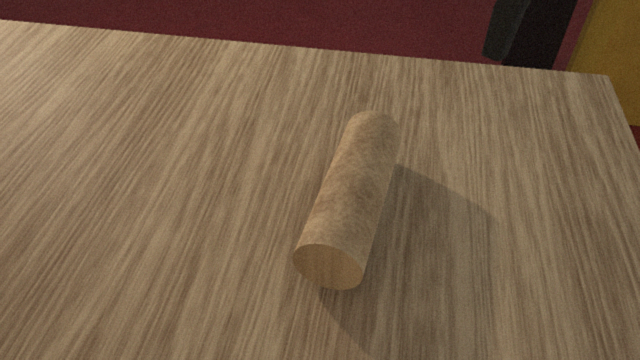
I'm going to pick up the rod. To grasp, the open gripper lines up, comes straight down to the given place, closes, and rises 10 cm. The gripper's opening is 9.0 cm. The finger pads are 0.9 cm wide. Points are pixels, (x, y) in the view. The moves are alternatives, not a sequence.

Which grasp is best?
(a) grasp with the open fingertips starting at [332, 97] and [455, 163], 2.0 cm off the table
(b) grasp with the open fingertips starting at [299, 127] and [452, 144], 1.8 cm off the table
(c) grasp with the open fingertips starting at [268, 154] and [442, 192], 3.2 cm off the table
(b)
